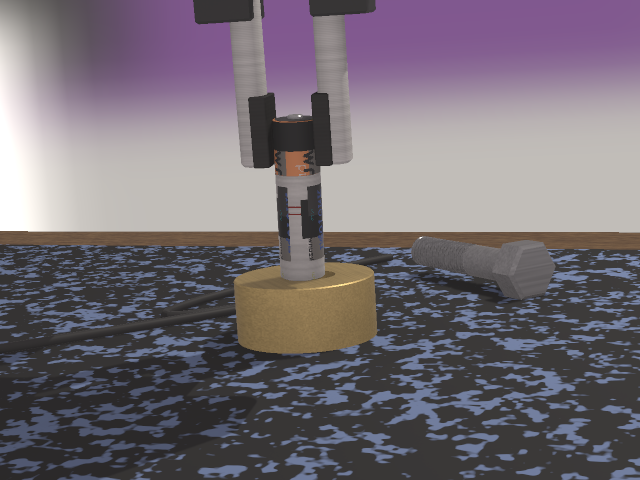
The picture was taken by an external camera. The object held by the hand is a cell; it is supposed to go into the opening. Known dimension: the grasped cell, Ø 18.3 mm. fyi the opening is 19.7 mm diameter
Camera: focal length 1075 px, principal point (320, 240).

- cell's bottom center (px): (302, 275)
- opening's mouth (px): (311, 275)
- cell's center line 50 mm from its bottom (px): (297, 155)
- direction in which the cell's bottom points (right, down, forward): [0.04, 0.97, 0.24]
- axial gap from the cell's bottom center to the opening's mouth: 0.9 mm
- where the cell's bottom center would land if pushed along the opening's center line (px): (303, 277)

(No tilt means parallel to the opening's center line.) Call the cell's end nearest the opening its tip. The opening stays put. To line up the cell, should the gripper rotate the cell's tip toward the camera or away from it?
Rotate the tip 5° toward the camera.

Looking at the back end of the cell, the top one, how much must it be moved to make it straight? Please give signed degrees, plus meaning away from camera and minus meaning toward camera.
+5°

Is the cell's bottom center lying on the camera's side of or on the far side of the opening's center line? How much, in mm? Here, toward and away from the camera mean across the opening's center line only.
Can't tell exactly from this view: somewhere between 6.0 mm to the camera's side and 4.0 mm to the far side. I'd look again from closer, or from another side.

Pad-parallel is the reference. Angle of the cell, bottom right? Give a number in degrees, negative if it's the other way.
-2
